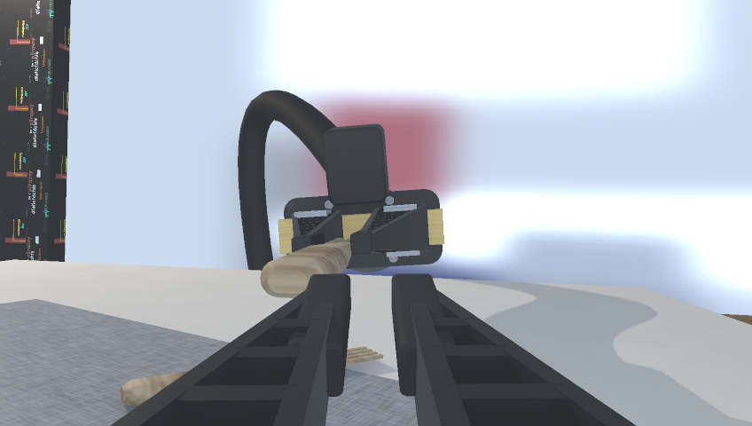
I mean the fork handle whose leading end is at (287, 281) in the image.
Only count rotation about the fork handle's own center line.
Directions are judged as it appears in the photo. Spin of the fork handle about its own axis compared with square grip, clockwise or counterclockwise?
Clockwise

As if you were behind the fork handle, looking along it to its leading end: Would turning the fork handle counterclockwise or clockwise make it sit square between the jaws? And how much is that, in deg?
5° clockwise

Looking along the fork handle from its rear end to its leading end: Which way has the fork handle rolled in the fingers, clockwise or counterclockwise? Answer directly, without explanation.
Counterclockwise
